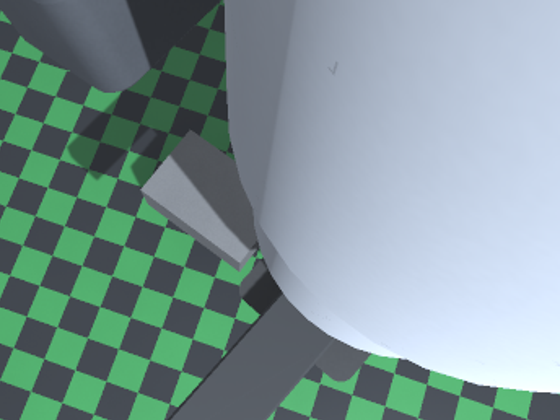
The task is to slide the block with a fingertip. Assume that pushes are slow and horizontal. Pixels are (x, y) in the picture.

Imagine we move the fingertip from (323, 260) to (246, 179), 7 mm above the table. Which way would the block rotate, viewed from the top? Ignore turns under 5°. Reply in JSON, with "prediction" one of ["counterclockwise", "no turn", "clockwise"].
{"prediction": "counterclockwise"}
